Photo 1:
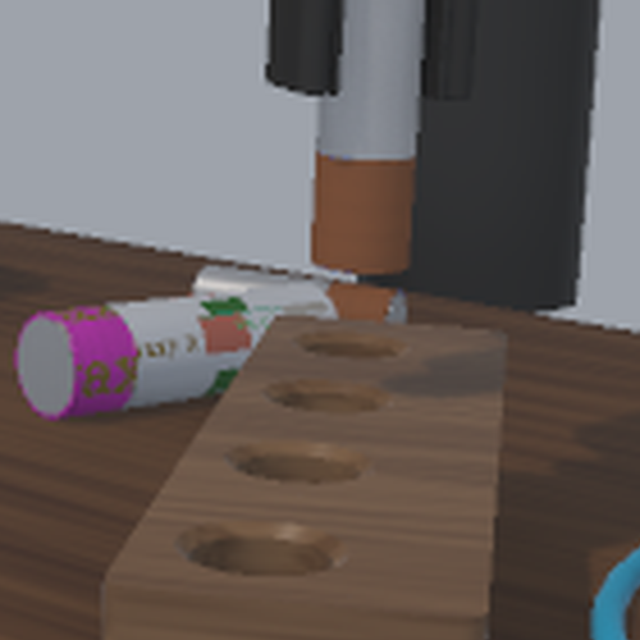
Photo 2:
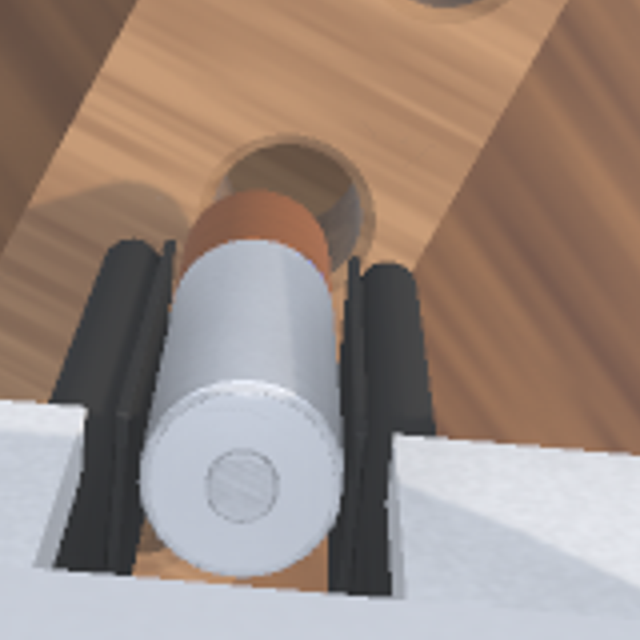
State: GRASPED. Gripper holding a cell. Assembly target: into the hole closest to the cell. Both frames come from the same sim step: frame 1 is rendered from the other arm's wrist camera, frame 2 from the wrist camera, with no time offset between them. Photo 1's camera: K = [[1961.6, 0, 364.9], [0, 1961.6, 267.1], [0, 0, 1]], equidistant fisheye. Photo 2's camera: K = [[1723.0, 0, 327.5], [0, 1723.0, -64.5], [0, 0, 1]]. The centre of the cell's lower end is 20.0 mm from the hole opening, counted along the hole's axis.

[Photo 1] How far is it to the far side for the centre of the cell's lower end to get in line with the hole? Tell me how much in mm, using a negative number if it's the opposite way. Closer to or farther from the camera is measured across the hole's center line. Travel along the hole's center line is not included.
1.3

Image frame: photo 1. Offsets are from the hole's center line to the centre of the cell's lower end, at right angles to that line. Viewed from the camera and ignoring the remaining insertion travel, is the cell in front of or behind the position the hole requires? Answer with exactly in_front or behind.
in_front

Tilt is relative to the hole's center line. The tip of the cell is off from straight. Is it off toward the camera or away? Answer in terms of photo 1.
away

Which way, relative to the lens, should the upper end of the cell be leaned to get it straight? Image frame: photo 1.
Away from the lens
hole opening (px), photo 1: (327, 396)
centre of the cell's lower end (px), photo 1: (359, 265)
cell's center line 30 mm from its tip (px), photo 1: (371, 58)
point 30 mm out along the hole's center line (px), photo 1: (340, 194)
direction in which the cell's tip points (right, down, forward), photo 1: [-0.06, 0.98, 0.21]
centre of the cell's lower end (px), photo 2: (256, 260)
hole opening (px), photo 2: (286, 220)
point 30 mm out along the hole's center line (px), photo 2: (279, 322)
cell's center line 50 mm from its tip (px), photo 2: (242, 482)
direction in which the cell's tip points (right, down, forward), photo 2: [-0.02, -0.12, 0.99]
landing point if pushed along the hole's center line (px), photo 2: (263, 198)
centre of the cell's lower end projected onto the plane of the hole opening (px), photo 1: (350, 399)
